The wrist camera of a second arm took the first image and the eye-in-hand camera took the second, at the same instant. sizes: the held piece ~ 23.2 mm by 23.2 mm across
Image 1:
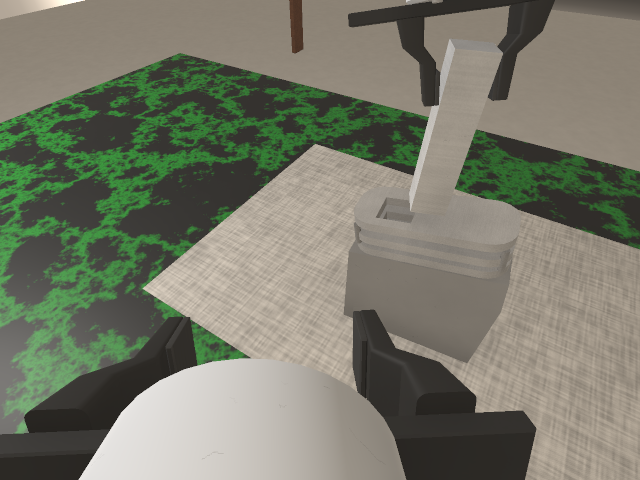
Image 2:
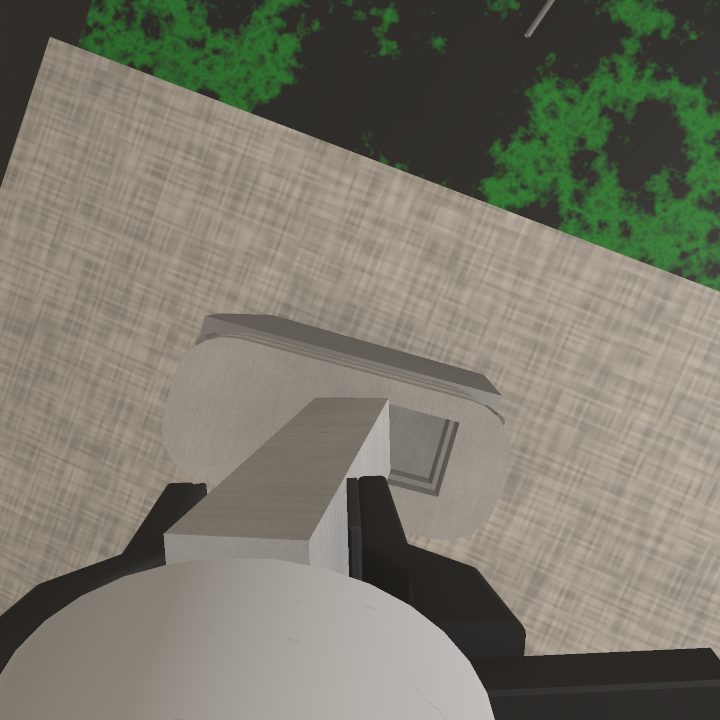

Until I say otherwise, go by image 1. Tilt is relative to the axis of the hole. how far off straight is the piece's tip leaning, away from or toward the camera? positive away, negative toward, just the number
-3°

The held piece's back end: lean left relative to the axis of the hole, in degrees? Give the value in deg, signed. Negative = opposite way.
-11

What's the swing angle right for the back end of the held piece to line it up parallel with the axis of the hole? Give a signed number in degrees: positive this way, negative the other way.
-11

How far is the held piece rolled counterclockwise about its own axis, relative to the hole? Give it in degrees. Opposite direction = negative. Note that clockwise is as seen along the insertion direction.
17

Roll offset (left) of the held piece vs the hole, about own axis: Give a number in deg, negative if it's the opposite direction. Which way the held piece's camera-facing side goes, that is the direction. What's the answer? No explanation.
-17

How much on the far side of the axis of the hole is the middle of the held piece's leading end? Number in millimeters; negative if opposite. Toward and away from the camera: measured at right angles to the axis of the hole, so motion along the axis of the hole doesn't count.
-7.7

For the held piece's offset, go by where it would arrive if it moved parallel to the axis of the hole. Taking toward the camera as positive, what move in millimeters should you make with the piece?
-7.7 mm
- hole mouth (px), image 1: (398, 209)
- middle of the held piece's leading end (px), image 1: (426, 204)
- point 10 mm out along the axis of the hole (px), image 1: (397, 198)
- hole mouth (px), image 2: (410, 450)
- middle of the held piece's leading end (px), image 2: (352, 433)
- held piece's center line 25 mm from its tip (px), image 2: (336, 458)
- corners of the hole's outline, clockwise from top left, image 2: (383, 402), (459, 422), (437, 496), (362, 477)
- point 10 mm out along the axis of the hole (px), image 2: (414, 458)
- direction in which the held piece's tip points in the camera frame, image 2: [0.16, -0.15, 0.98]
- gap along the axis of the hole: 10.6 mm
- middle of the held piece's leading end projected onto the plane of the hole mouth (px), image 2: (352, 426)
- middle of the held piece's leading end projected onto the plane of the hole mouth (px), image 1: (425, 216)
